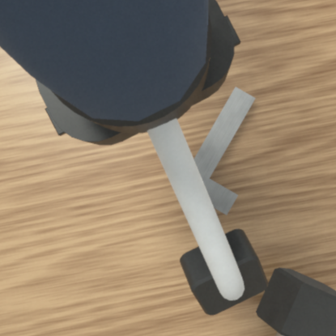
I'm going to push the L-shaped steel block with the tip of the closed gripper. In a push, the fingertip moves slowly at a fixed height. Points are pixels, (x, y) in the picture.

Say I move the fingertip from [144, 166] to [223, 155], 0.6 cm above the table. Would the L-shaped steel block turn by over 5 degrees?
Yes
